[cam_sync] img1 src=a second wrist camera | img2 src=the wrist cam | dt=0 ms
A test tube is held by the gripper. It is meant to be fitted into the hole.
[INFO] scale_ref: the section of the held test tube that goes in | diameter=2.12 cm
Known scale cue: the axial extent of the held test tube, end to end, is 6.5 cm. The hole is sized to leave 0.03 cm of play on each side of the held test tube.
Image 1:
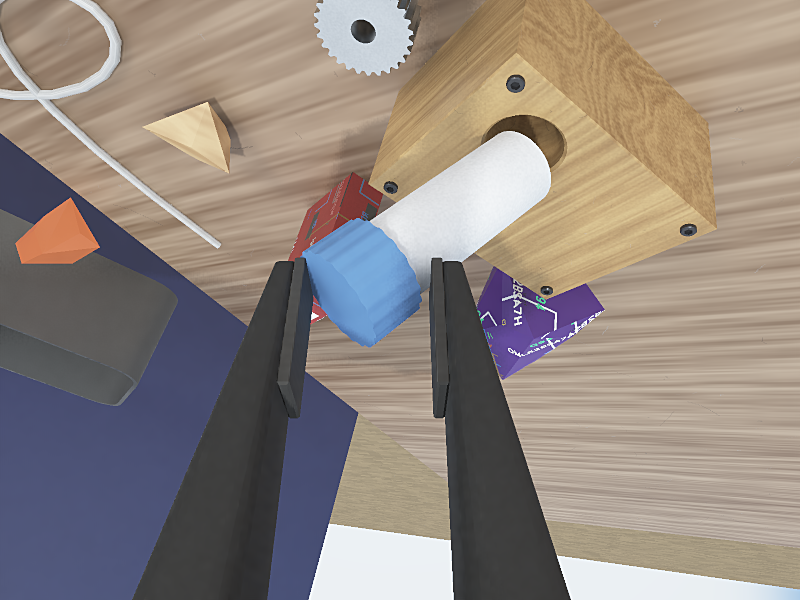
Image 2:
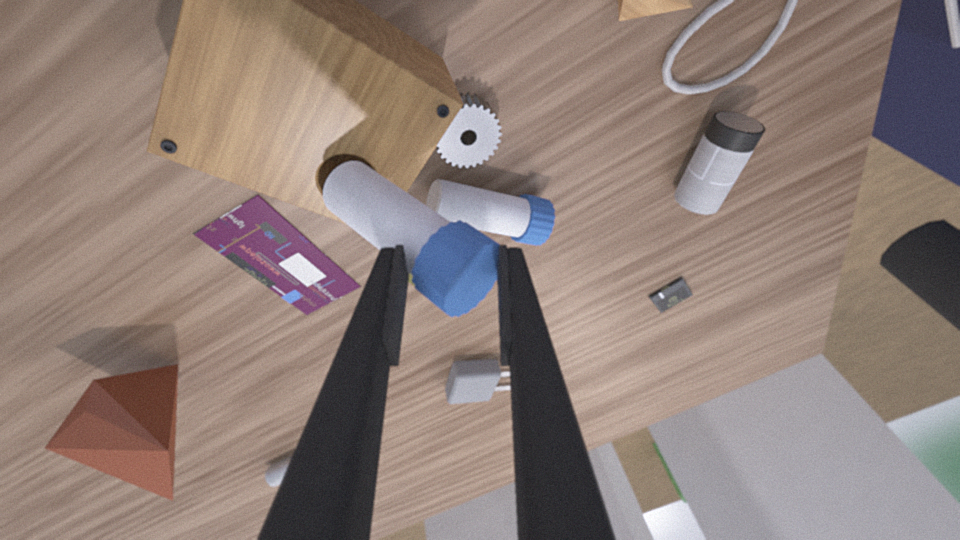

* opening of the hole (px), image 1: (523, 148)
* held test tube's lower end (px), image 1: (521, 166)
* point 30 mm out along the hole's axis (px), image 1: (510, 233)
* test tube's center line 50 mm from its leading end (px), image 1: (385, 264)
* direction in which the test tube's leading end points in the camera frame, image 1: [0.73, -0.56, 0.40]
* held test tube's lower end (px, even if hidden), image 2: (347, 187)
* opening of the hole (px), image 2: (348, 181)
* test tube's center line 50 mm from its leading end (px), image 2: (441, 255)
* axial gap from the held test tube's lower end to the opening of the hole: 5.6 mm
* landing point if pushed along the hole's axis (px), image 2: (346, 178)
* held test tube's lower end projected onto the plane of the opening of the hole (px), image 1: (523, 151)
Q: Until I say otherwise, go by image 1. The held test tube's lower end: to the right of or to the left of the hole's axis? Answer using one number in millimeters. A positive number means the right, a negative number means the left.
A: 0.2
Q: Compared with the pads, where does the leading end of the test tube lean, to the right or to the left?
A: right
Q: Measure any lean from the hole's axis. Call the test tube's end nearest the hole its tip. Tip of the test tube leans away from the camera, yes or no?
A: Yes
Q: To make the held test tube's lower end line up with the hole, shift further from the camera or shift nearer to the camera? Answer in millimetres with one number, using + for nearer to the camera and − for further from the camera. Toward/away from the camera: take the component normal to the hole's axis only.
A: 1.0
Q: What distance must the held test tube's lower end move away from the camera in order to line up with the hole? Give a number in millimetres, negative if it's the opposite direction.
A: -1.0
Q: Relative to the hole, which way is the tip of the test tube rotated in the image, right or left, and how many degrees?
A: Right, 34 degrees
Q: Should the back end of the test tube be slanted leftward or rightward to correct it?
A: It should be slanted rightward.
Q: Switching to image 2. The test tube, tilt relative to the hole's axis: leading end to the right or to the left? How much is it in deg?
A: left, 34 degrees
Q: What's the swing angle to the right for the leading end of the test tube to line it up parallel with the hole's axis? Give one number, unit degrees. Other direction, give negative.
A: 34
